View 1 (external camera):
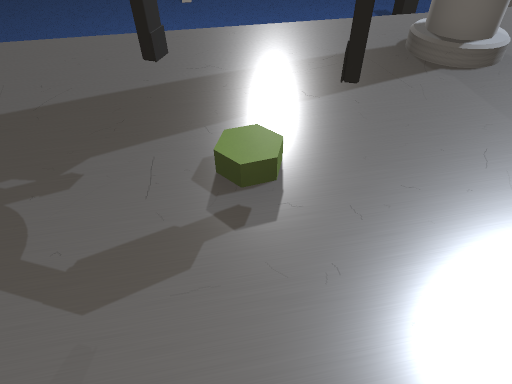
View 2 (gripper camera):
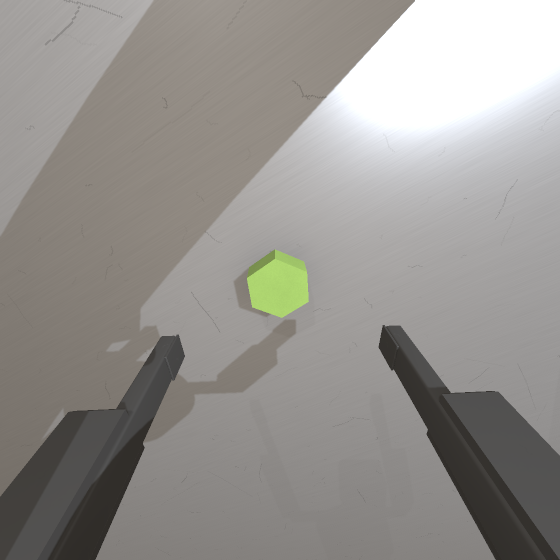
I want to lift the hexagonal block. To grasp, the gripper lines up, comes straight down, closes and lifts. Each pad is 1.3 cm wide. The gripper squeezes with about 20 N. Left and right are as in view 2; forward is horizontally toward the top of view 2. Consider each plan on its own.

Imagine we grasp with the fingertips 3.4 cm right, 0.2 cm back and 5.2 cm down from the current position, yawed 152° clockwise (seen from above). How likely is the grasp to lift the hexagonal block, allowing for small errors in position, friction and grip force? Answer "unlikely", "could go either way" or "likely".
unlikely

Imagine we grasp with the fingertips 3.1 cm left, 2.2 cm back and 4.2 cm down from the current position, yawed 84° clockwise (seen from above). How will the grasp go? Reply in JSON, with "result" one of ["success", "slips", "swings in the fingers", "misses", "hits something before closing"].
{"result": "misses"}

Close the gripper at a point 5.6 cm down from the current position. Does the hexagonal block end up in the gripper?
Yes.

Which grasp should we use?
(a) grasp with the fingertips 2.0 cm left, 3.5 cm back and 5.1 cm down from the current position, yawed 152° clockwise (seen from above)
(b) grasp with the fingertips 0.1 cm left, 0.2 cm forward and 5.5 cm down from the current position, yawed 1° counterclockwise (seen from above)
(b)

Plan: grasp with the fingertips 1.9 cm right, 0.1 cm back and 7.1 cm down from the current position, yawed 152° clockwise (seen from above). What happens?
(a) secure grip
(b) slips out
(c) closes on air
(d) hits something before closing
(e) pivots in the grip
d

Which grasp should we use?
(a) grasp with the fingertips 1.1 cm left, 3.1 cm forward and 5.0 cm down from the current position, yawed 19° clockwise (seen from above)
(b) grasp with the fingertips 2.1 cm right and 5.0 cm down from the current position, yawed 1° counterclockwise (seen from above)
(b)

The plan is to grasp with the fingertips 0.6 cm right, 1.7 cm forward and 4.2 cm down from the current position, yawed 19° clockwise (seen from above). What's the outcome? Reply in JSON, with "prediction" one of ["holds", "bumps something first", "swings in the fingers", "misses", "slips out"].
{"prediction": "misses"}

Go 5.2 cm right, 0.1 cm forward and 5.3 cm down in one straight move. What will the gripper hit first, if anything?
The hexagonal block

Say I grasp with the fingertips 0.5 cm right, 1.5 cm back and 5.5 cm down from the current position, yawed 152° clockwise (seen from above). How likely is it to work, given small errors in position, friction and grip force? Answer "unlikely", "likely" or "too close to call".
too close to call
